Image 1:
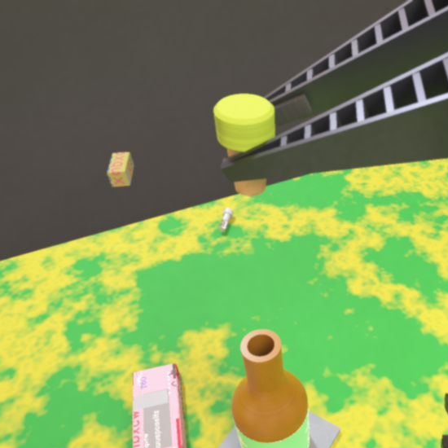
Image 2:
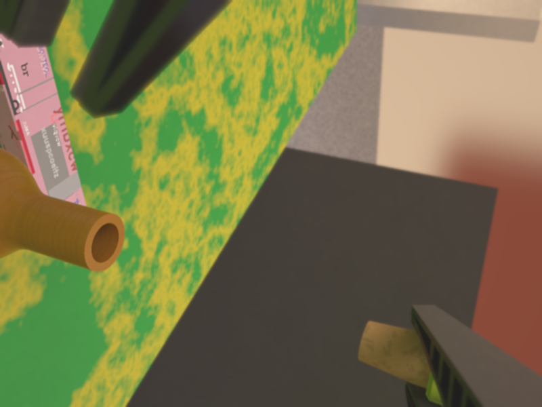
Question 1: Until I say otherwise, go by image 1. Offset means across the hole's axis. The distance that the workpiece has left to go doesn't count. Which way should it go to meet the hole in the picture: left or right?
Left

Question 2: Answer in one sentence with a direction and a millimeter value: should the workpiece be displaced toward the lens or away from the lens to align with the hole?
It should be displaced 2.1 mm toward the lens.

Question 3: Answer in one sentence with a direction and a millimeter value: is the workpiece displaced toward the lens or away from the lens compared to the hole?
It is displaced 2.1 mm away from the lens.

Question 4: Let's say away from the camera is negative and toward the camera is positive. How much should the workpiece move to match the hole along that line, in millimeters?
+2.1 mm

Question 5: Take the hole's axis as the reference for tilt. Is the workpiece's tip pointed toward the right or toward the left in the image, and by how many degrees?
Toward the left, 2°

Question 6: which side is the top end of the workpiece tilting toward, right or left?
right

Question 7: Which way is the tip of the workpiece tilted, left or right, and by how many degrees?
Left, 2 degrees
